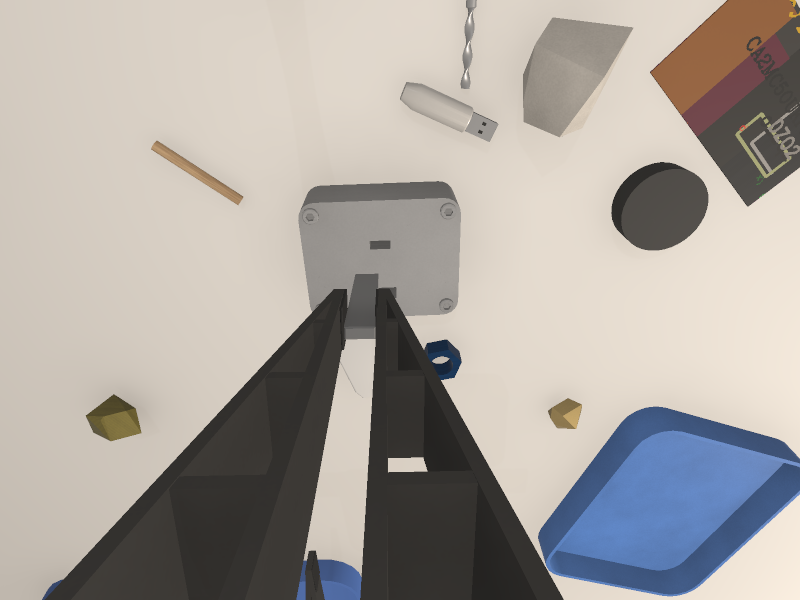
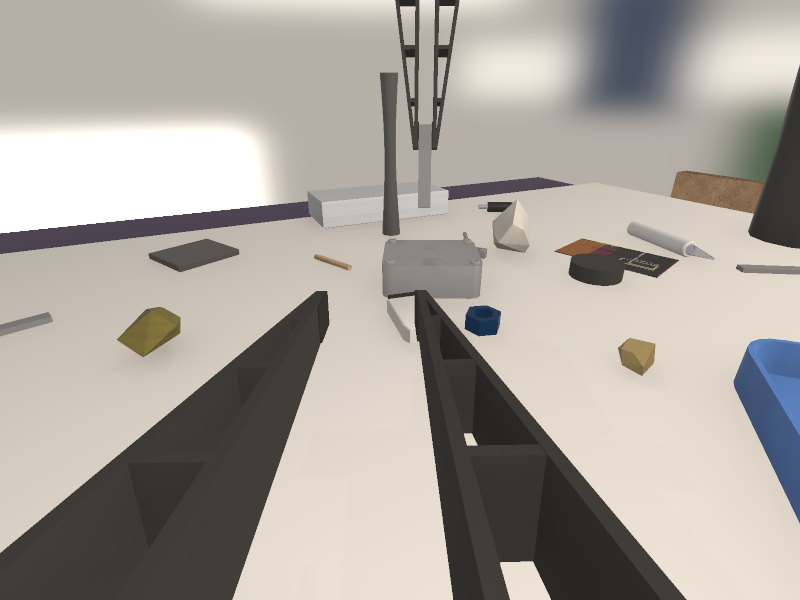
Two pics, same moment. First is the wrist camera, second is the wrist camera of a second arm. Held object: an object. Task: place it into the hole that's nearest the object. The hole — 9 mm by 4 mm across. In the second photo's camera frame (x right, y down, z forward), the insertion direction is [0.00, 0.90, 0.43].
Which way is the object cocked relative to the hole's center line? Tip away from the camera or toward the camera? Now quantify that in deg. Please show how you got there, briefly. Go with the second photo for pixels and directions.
If it were straight, the object would be seen about 77° from end-on
It's seen about 88° from end-on
Its rear end leans 88 - 77 = 11° away from the camera, so its tip points toward the camera
Answer: toward, 11 degrees

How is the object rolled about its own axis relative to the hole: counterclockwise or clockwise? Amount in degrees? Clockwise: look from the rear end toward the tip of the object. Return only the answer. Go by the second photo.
clockwise, 2 degrees

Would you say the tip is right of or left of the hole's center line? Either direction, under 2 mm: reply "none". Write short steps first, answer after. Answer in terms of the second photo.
Tip at (424, 207), hole at (429, 248)
Gap along the axis ≈ 30.4 mm
Pushed straight in, it lands at (423, 248)
Its miss has a component of 6.5 px left
Scale that way ≈ 1.34 px/mm
Offset = 6.5 / 1.34 = 4.9 mm
Answer: left

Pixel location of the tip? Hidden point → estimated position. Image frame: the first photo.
(367, 278)

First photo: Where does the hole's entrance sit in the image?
(380, 244)

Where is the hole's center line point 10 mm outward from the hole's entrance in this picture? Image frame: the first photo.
(380, 254)

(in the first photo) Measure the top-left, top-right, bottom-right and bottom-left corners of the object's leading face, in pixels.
(356, 274), (377, 274), (377, 281), (356, 282)

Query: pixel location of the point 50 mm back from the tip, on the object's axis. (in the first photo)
(360, 325)

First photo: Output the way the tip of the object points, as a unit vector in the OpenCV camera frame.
[-0.03, -0.32, 0.95]

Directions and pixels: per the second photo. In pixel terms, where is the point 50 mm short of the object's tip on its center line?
(425, 133)

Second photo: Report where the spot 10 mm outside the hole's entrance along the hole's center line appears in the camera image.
(430, 235)

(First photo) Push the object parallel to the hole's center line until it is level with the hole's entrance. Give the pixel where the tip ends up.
(369, 246)

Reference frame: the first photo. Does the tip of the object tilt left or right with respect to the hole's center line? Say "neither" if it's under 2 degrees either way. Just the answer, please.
neither
